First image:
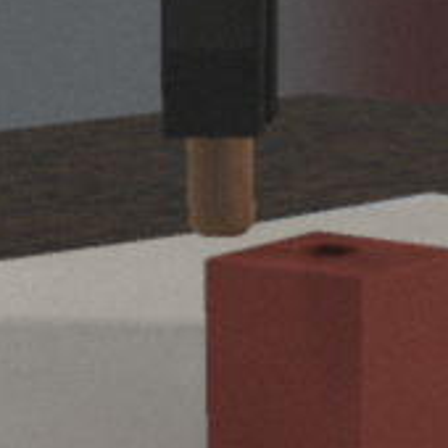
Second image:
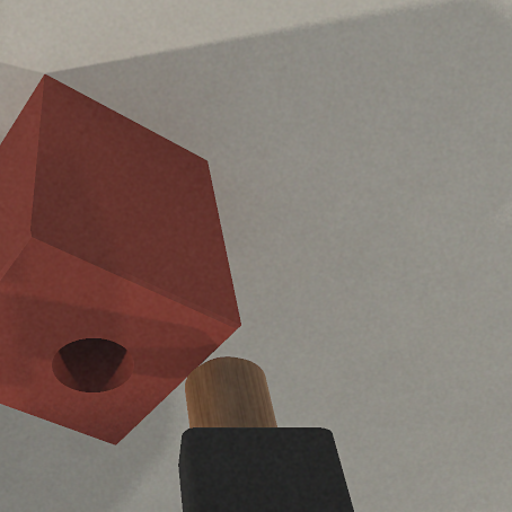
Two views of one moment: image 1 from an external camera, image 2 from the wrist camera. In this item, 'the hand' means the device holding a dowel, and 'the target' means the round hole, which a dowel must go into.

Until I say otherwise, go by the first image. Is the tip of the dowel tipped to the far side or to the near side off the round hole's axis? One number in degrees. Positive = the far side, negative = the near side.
0

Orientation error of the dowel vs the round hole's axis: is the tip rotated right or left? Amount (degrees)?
right, 1°

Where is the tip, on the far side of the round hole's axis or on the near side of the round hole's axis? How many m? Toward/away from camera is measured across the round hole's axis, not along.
far side, 0.0009 m

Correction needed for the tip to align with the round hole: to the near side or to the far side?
near side
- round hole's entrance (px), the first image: (327, 250)
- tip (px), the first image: (221, 233)
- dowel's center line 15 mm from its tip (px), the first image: (220, 148)
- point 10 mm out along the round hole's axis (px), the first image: (327, 194)
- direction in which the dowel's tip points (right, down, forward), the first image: [0.03, 0.97, 0.23]
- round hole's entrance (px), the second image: (93, 366)
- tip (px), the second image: (223, 376)
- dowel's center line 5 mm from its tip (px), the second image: (229, 405)
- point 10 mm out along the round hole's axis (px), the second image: (93, 423)
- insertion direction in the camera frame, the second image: [-0.01, -0.65, 0.76]
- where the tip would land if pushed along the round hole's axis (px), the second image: (221, 360)
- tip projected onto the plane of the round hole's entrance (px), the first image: (222, 250)

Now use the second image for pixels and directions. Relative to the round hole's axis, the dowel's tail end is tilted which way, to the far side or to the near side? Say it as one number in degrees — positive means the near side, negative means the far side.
0
